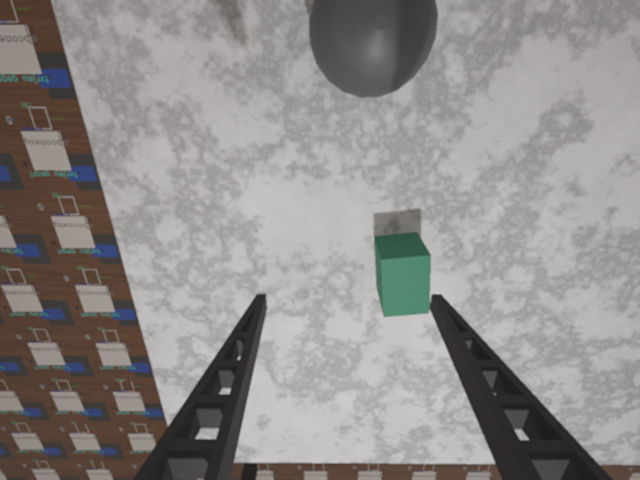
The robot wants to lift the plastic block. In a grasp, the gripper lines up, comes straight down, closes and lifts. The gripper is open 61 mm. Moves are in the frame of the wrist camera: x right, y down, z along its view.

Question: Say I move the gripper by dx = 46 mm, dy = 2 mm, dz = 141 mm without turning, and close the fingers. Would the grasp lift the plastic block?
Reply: Yes

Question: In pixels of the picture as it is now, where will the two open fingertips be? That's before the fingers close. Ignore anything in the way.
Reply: (354, 272) and (433, 272)

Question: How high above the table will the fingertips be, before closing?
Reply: 11 mm

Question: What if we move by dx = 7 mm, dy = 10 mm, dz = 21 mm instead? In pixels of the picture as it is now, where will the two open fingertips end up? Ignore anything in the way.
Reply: (290, 315) and (431, 315)
